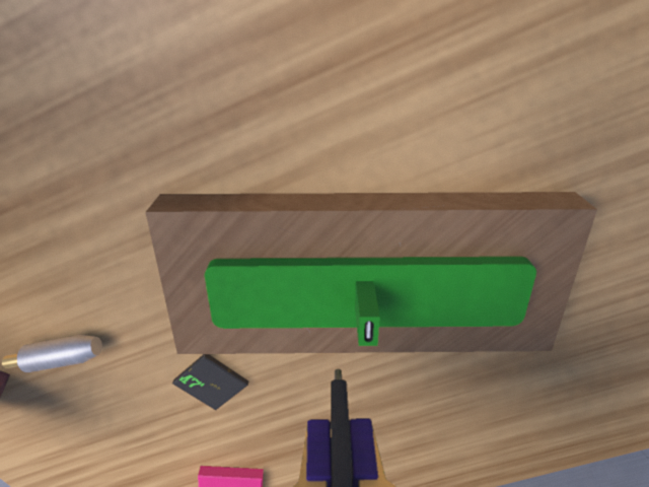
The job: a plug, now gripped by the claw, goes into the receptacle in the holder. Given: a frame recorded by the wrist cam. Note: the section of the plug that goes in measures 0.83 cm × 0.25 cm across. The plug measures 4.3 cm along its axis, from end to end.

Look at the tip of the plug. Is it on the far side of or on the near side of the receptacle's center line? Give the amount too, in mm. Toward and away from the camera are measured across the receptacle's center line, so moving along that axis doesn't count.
14.2 mm to the far side
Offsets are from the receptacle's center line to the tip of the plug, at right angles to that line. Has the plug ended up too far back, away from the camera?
Yes
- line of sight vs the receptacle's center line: 41.0°
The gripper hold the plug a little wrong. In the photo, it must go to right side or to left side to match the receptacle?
Right side
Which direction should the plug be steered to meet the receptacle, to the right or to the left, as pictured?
It should be steered to the right.
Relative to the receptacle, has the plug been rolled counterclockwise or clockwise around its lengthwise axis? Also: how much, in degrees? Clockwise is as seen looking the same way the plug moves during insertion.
0.0°
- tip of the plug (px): (337, 377)
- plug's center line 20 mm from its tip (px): (339, 429)
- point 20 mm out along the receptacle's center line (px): (375, 378)
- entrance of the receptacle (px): (368, 331)
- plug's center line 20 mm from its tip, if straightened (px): (339, 429)
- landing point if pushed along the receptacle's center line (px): (337, 366)
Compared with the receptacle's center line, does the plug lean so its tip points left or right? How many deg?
0.0°
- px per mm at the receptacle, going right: 3.1
